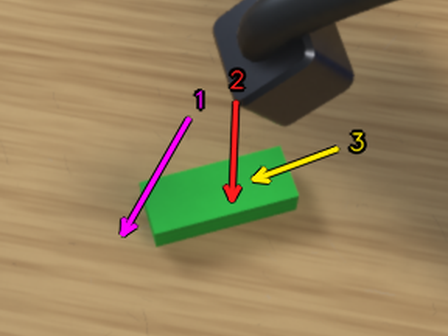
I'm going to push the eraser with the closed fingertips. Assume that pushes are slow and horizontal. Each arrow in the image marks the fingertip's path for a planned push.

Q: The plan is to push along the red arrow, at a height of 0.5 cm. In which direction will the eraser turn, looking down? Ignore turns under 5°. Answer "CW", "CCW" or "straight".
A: CW
